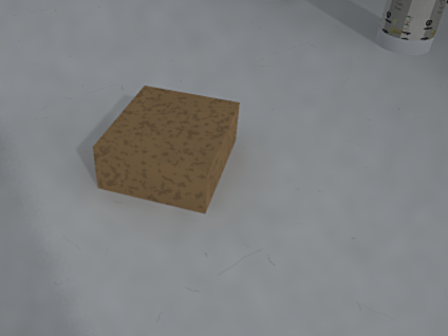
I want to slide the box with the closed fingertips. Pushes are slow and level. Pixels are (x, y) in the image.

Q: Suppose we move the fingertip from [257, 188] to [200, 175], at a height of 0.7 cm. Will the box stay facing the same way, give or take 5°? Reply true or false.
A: false

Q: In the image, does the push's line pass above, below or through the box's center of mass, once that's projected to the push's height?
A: Below it

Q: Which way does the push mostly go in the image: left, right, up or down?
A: left
